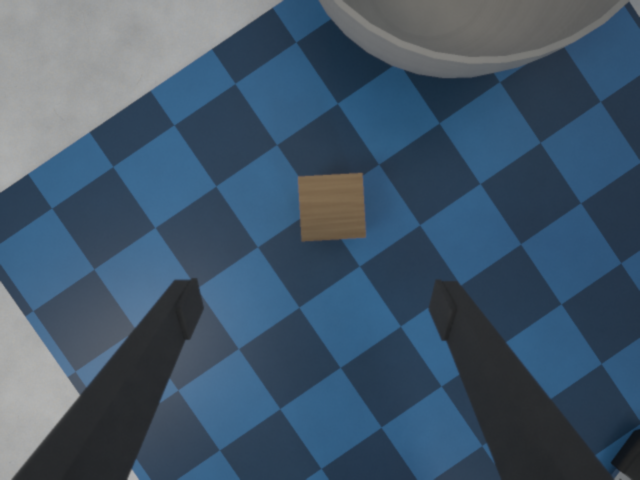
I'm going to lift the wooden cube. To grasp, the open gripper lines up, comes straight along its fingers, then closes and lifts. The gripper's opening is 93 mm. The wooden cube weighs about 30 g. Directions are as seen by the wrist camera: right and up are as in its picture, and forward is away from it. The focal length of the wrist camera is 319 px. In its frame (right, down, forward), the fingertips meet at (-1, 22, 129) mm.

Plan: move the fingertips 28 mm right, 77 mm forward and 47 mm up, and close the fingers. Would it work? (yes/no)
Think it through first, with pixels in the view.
Open fingertips: (289, 200) and (433, 202)
Their height above the table: 13 mm
Way in: clear.
The fingers overlap it by 32 mm from their tips.
Width at the pads: 36 mm
Once gripped, the pads press on it head-on.
Weight: about 30 g
Center of mass: (330, 209)
The pads can hold that.
Answer: yes

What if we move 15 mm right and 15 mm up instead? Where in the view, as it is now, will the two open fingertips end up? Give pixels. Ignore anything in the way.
(239, 256) and (469, 257)

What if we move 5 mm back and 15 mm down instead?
(196, 334) and (435, 335)

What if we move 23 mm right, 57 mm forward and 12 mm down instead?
(277, 297) and (436, 298)

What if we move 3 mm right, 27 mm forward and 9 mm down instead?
(228, 302) and (419, 302)

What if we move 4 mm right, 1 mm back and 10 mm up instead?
(209, 268) and (440, 270)

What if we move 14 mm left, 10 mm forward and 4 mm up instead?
(177, 279) and (391, 280)

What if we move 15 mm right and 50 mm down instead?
(237, 417) and (467, 417)

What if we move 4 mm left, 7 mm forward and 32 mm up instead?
(198, 215) and (417, 217)
